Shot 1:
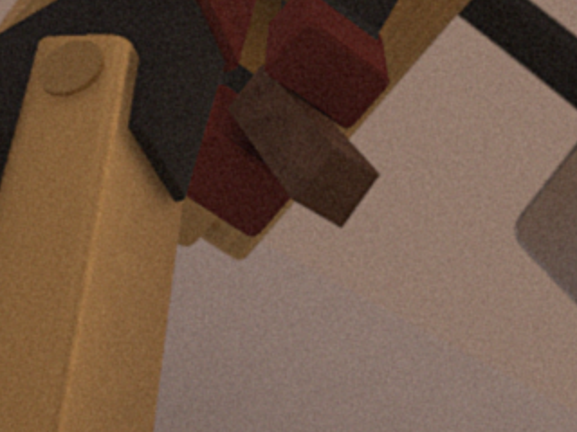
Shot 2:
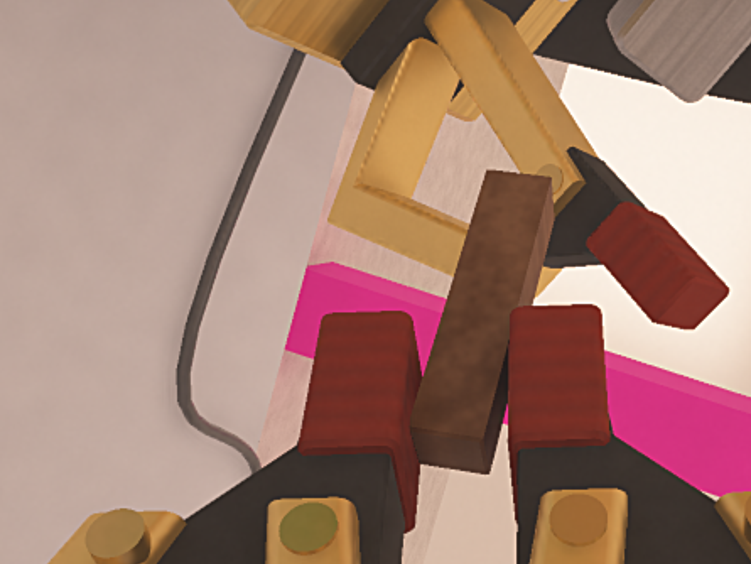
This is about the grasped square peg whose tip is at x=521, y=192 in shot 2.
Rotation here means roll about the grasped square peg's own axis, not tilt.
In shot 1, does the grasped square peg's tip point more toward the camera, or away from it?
toward
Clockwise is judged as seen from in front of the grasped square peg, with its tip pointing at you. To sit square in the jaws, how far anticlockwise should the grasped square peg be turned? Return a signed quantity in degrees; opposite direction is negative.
0.6
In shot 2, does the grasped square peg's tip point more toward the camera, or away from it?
away
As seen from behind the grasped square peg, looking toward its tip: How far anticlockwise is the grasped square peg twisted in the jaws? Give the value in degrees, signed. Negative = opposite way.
0.6
